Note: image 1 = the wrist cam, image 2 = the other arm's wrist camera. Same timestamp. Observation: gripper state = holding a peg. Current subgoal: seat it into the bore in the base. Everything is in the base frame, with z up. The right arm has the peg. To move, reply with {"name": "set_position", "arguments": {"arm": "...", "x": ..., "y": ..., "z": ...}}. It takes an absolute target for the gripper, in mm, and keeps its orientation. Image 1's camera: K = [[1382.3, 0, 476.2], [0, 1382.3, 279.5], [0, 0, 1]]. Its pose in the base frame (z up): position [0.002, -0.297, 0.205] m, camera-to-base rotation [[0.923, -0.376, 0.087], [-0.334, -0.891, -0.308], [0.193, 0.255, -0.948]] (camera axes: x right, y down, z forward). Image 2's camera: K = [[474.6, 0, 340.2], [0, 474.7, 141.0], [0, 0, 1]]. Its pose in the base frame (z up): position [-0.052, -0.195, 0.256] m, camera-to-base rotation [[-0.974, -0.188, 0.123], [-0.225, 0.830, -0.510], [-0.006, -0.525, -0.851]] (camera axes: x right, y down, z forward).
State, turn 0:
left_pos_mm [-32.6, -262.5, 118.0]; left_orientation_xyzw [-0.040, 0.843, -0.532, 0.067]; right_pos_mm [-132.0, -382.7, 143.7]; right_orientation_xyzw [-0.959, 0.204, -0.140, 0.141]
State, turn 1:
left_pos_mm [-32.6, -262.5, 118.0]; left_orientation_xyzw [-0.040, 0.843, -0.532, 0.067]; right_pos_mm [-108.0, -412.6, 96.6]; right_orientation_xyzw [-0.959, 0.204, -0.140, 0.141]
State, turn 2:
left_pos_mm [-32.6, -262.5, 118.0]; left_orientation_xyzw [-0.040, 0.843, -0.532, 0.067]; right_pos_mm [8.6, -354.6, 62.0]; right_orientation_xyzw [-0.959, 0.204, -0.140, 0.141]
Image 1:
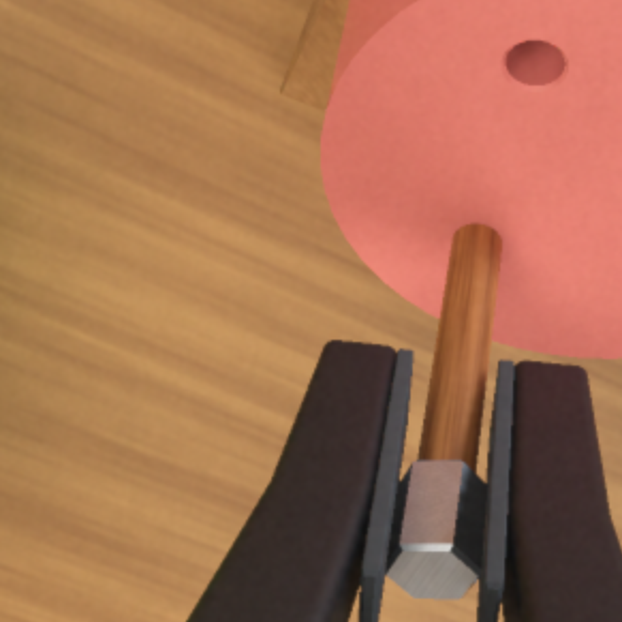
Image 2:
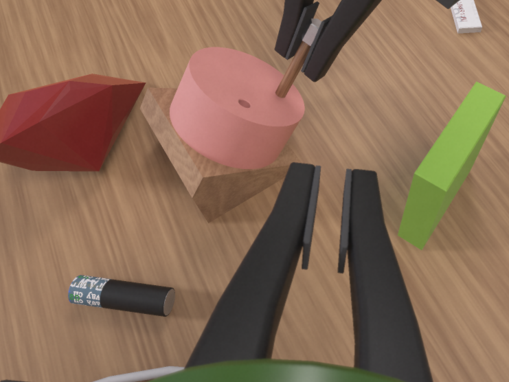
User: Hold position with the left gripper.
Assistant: {"name": "set_position", "arguments": {"arm": "left", "x": -32.6, "y": -262.5, "z": 118.0}}
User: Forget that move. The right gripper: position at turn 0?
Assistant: [-132.0, -382.7, 143.7]
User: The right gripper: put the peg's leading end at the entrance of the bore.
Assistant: {"name": "set_position", "arguments": {"arm": "right", "x": 19.6, "y": -333.9, "z": 77.6}}
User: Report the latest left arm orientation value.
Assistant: [-0.040, 0.843, -0.532, 0.067]
